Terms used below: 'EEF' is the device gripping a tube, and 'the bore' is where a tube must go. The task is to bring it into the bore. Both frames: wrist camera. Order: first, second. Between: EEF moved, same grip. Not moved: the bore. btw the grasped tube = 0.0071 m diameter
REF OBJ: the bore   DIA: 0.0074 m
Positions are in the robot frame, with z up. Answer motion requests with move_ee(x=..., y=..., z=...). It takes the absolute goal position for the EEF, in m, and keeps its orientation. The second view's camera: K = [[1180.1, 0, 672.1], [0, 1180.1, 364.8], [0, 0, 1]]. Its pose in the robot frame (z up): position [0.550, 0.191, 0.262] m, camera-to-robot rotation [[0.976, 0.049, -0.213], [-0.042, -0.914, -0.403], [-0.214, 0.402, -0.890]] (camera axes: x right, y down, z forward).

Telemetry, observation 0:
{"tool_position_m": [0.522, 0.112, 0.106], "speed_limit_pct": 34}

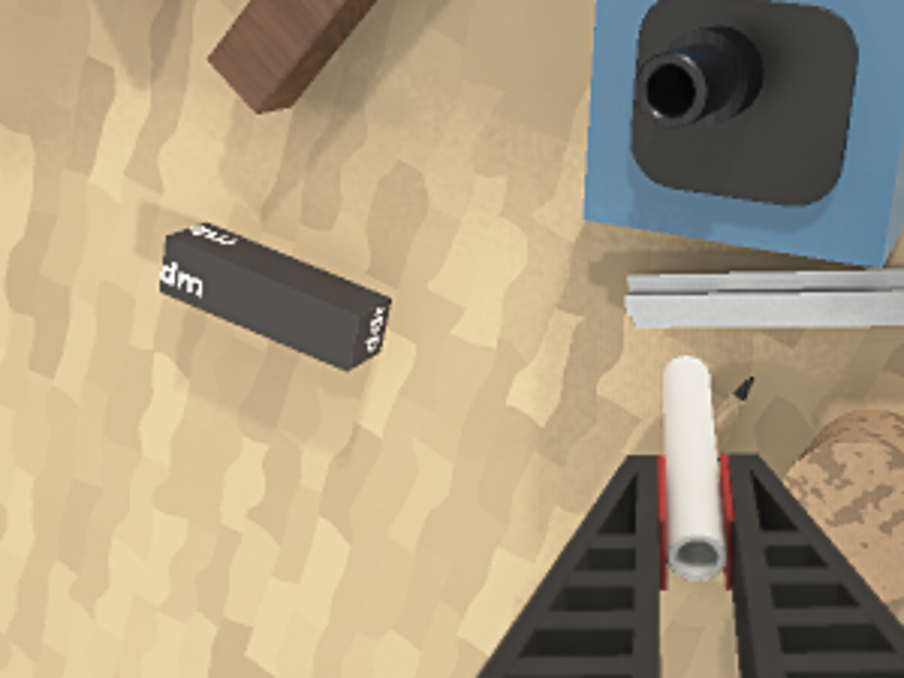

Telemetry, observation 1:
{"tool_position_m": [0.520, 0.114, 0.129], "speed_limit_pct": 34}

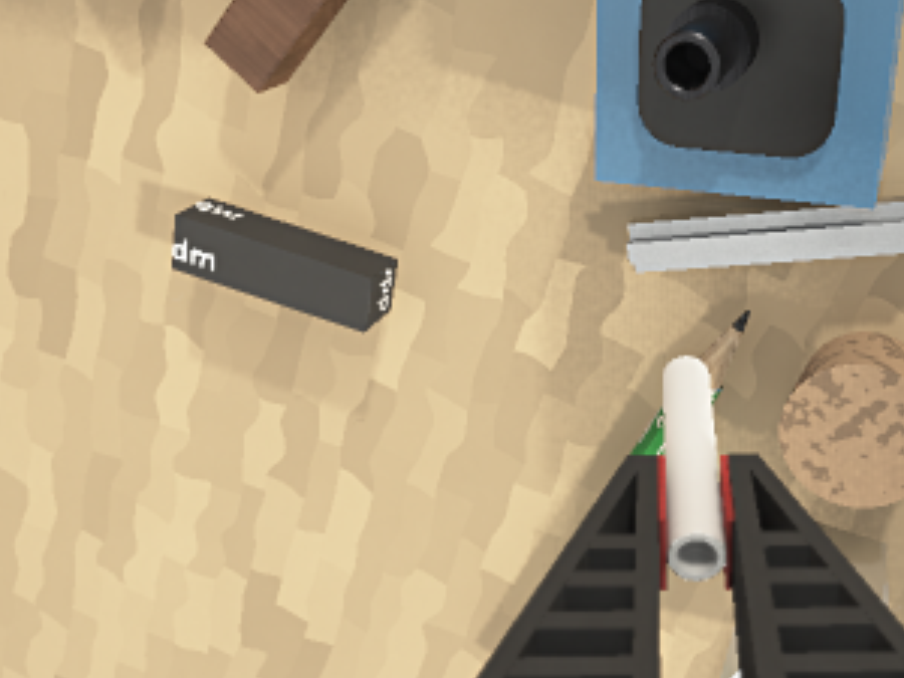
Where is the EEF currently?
[0.520, 0.114, 0.129]

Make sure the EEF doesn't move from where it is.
move_ee(x=0.520, y=0.114, z=0.129)

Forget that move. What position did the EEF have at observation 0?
[0.522, 0.112, 0.106]
